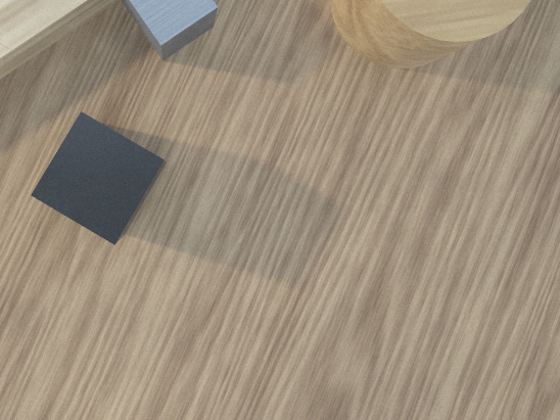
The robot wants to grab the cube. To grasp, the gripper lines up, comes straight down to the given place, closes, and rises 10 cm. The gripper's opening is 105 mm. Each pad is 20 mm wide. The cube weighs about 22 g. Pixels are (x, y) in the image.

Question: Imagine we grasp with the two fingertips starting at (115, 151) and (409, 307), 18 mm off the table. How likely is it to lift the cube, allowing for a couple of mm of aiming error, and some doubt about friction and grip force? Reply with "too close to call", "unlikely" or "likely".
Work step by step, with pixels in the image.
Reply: Way in: a finger hits the cube at (71, 167).
Answer: unlikely
